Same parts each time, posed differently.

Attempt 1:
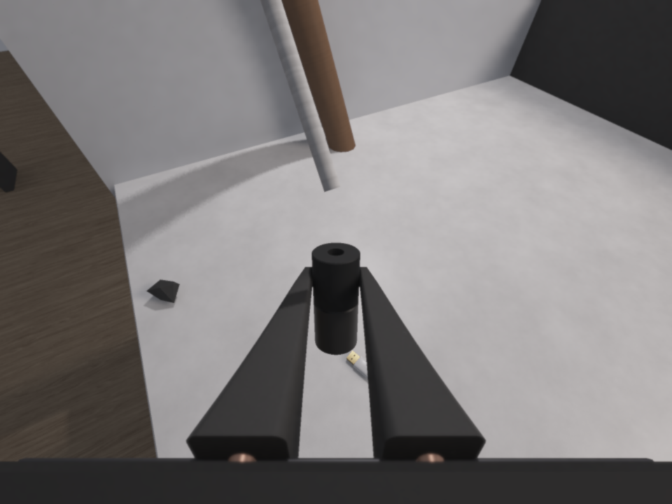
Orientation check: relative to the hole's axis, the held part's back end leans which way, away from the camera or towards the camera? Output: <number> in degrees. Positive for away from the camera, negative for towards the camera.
+12
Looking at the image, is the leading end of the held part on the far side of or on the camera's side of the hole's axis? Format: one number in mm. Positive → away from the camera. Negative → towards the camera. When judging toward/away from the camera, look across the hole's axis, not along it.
-2
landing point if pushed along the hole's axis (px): (332,254)
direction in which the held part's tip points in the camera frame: [0.31, 0.92, 0.23]

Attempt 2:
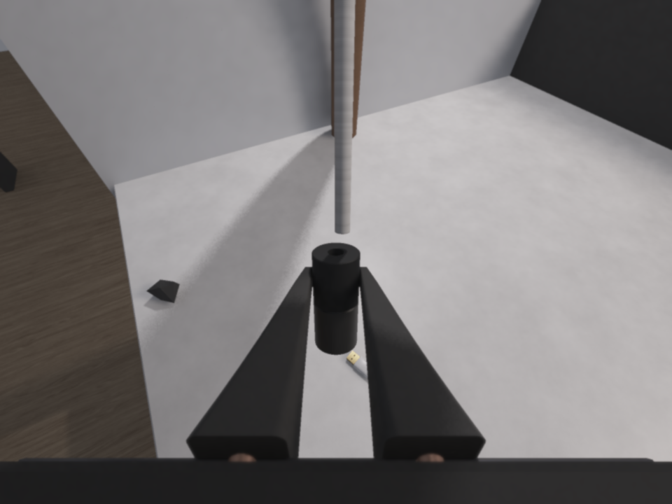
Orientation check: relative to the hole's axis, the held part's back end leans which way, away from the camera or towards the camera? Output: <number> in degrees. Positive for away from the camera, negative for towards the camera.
0
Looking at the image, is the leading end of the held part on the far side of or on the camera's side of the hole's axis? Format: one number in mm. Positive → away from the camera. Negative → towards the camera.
+4
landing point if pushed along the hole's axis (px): (342,248)
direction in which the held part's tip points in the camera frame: [0.00, 0.90, 0.43]

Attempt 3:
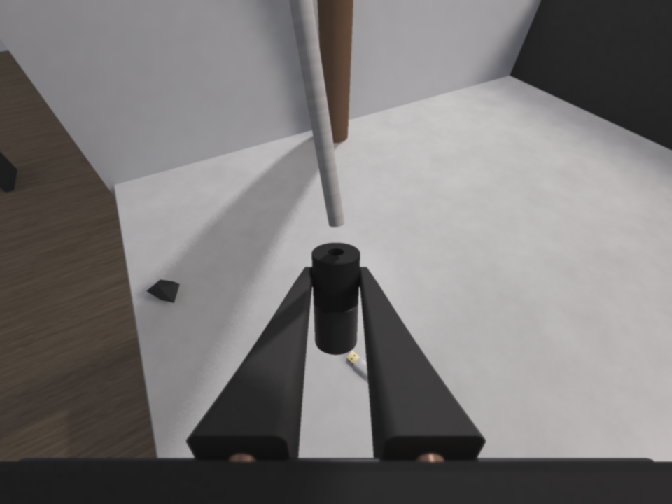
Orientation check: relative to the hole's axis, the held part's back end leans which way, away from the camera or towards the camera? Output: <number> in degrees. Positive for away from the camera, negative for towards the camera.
-5
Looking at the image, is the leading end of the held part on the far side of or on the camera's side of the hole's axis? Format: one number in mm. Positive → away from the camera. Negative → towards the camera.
0
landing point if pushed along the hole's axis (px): (336,251)
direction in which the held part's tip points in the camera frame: [0.15, 0.85, 0.51]

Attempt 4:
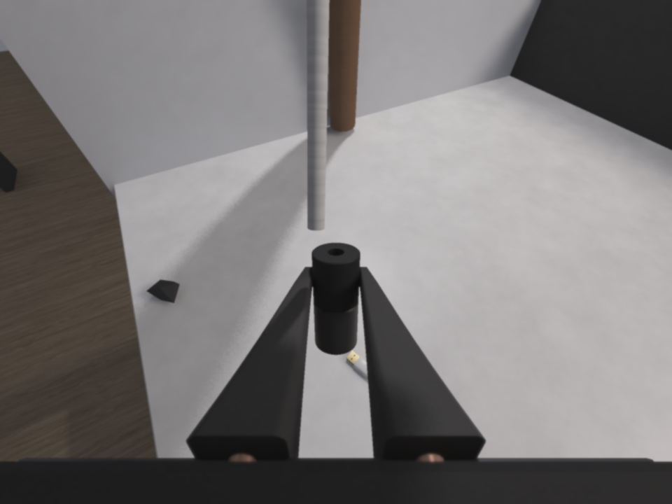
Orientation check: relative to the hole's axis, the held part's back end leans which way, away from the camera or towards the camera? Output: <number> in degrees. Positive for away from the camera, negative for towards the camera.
+3
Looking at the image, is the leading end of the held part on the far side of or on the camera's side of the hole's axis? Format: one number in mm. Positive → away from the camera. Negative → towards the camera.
-7
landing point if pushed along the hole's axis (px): (317,260)
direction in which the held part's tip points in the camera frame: [-0.03, 0.92, 0.38]

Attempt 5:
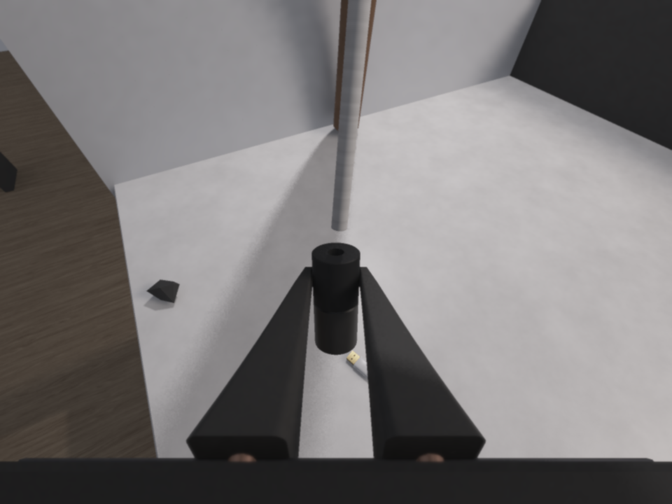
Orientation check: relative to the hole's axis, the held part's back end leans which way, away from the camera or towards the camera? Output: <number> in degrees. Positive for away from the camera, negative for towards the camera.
-4
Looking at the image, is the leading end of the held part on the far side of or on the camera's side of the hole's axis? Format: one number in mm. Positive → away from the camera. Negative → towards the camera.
0
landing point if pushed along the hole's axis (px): (339,251)
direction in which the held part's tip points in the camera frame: [-0.08, 0.86, 0.50]

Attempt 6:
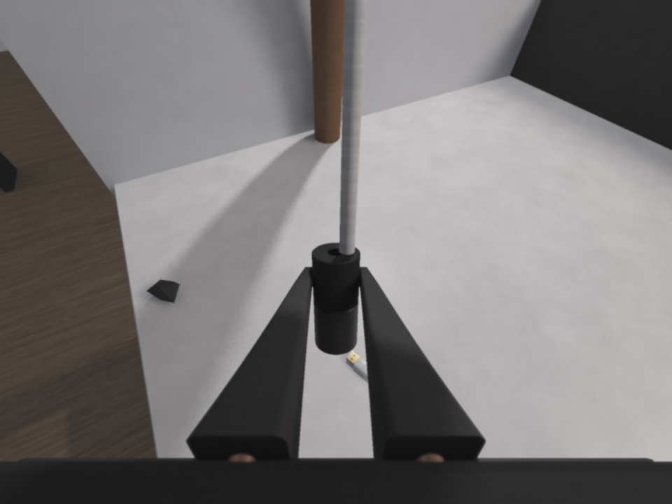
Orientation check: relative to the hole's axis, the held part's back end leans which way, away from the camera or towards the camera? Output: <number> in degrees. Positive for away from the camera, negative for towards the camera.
-3
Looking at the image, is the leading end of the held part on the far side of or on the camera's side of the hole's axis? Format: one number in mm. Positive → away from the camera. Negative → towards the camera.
0
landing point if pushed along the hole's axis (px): (346,251)
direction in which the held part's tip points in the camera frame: [-0.01, 0.88, 0.48]
